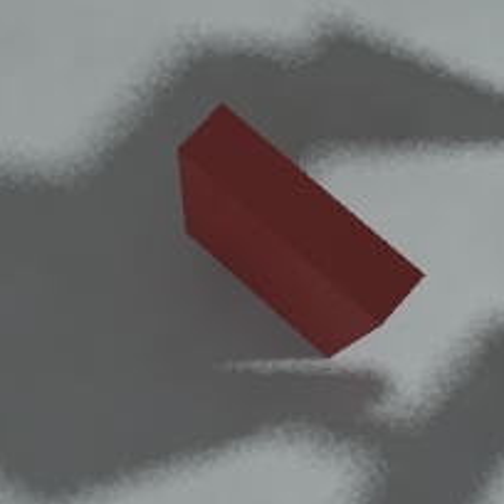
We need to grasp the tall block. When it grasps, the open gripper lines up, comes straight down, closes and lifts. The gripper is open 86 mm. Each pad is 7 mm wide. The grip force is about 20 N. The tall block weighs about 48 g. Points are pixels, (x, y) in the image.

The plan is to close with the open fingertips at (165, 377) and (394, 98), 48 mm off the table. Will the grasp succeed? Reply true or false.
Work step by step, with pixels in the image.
Way in: clear.
The fingers overlap it by 23 mm from their tips.
Width at the pads: 14 mm
Once gripped, the pads press on it head-on.
Weight: about 48 g
Center of mass: (282, 249), 1 mm horizontally from the middle of where it's gripped
The pads can hold that.
Answer: true
